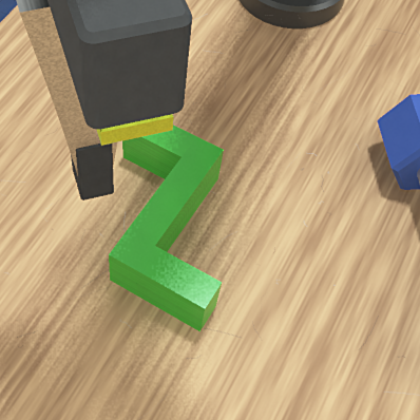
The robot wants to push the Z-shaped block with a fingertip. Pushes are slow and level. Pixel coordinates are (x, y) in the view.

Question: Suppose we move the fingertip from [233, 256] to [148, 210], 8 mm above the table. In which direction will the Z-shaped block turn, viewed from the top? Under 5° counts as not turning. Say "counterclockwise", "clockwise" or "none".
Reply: none
